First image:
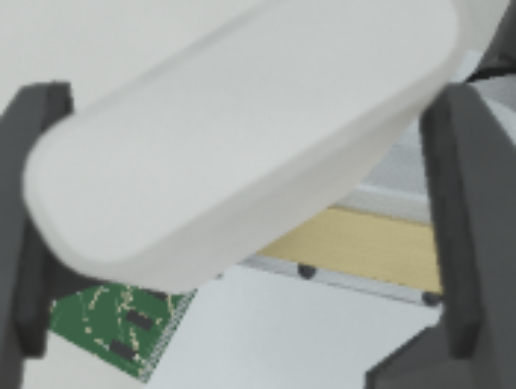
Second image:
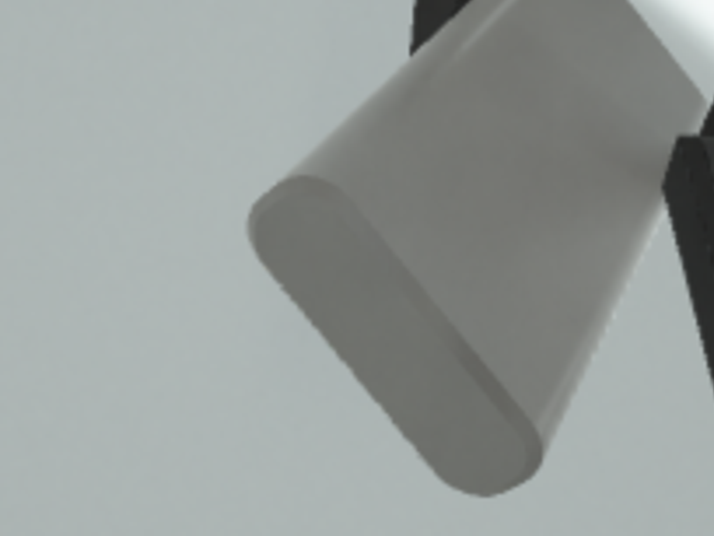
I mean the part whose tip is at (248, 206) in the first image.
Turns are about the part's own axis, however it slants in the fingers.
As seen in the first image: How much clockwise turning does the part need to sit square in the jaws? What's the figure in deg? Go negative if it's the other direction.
32
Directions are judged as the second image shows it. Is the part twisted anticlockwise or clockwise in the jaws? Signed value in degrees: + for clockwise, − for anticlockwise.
32
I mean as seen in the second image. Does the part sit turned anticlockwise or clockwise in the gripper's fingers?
Clockwise
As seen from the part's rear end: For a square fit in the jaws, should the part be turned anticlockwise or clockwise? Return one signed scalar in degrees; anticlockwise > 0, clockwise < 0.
-32
